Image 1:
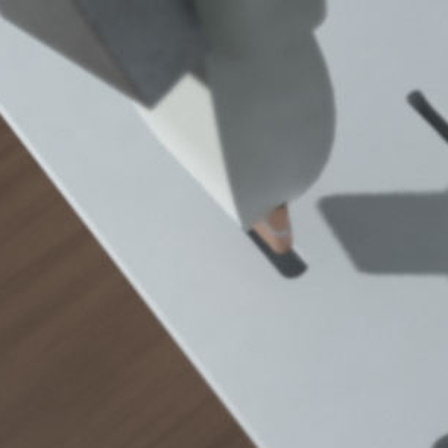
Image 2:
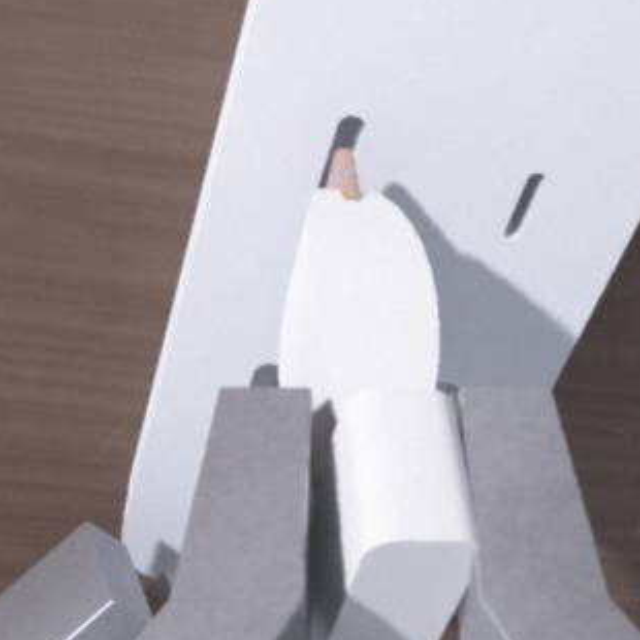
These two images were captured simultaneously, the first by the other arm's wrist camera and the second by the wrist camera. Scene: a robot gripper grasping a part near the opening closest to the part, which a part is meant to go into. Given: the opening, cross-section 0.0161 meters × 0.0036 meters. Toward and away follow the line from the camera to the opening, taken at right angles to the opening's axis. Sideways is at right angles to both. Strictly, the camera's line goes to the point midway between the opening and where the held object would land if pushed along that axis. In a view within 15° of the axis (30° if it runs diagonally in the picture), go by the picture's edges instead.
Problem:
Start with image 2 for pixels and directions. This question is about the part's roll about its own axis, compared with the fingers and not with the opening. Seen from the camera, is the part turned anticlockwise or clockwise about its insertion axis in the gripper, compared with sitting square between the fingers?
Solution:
Clockwise
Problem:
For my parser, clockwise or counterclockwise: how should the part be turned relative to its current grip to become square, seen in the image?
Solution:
counterclockwise
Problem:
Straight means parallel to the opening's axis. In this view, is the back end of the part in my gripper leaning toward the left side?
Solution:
No
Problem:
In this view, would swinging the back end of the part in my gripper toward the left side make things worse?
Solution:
No
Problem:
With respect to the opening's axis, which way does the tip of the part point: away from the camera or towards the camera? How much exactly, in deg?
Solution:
8 degrees towards
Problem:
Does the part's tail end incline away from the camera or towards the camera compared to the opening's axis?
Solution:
Away
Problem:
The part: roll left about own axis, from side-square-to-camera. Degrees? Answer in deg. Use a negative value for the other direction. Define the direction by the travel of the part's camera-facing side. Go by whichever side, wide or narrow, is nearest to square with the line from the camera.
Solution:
-17
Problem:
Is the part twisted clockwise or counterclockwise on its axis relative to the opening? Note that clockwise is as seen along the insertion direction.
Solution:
Counterclockwise
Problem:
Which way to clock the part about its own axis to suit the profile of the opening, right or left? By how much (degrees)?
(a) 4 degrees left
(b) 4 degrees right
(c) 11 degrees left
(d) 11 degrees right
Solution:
b
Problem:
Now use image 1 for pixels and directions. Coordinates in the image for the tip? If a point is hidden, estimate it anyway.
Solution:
(250, 211)
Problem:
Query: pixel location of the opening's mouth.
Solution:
(264, 232)
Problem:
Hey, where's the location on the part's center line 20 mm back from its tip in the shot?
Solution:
(226, 100)
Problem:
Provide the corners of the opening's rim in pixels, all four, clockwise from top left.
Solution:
(216, 198), (241, 183), (313, 266), (288, 283)
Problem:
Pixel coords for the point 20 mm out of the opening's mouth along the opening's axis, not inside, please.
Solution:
(215, 124)
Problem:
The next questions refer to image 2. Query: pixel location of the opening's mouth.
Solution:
(338, 167)
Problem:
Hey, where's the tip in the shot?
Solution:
(334, 190)
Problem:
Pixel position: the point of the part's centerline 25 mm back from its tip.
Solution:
(354, 346)
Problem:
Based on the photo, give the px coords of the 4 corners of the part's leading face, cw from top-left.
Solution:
(336, 148), (354, 149), (332, 230), (315, 229)
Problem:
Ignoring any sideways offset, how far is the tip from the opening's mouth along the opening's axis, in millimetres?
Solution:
5.0 mm
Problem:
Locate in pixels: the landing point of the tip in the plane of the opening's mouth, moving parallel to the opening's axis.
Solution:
(333, 168)
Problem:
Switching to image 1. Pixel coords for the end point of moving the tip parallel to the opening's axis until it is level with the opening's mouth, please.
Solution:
(261, 235)
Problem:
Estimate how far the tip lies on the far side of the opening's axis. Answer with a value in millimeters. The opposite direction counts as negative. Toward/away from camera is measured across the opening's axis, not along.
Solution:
-0.3
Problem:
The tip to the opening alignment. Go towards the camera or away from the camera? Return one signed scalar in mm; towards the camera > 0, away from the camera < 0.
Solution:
-0.3
